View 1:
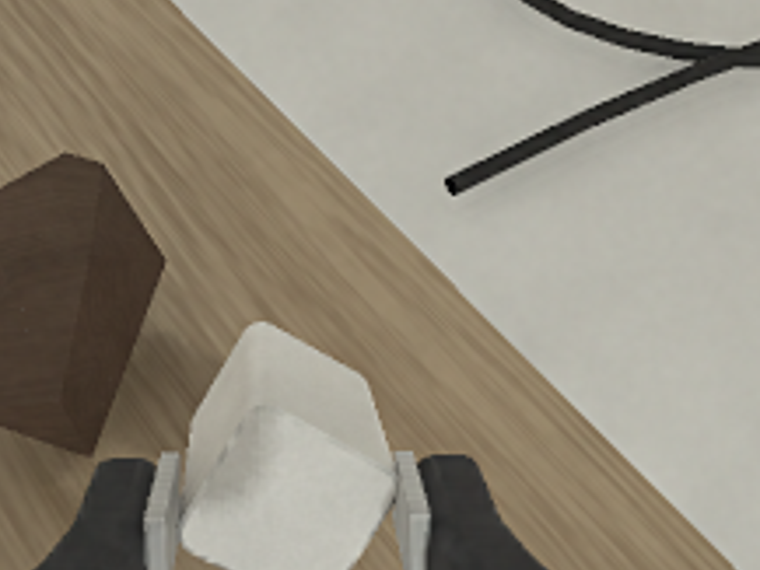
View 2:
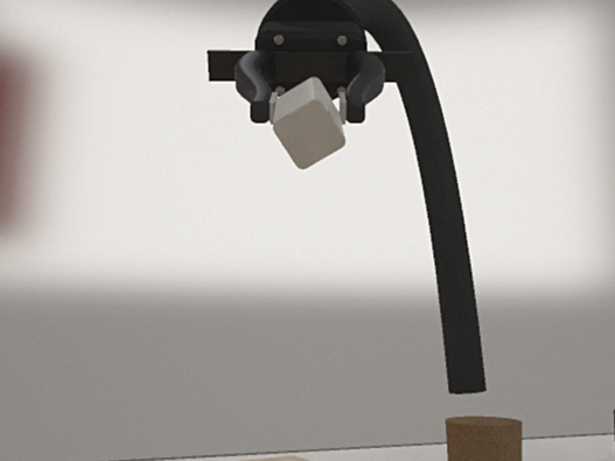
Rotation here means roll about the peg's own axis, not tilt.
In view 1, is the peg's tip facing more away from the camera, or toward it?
away

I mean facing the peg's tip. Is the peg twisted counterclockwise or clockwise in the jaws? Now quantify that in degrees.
counterclockwise, 31 degrees

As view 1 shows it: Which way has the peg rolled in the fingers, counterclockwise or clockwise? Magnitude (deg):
clockwise, 31 degrees
